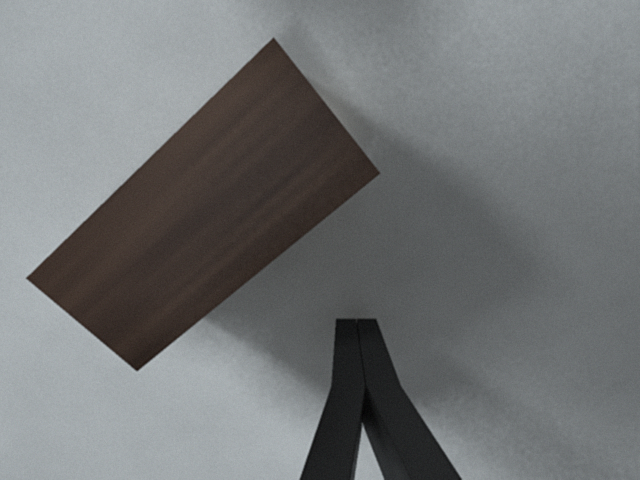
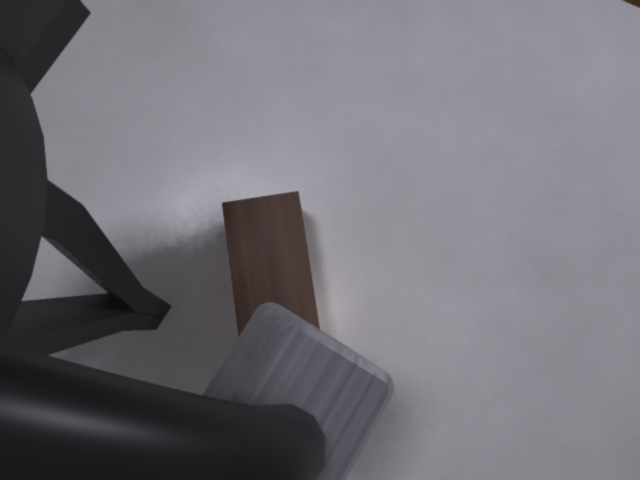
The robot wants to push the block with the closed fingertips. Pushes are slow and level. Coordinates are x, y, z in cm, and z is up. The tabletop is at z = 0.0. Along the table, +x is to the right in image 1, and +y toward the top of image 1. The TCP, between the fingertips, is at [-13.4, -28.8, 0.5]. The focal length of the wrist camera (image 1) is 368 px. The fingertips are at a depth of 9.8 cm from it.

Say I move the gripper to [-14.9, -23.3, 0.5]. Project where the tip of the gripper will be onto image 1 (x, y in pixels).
[297, 122]

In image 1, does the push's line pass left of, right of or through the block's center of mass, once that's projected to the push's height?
Right of it

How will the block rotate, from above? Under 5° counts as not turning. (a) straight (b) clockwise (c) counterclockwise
c

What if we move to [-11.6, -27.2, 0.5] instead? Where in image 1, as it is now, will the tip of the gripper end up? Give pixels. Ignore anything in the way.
[428, 281]

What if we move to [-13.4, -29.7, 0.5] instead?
[354, 364]

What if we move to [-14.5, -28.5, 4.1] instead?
[310, 440]

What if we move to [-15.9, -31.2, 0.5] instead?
[267, 409]
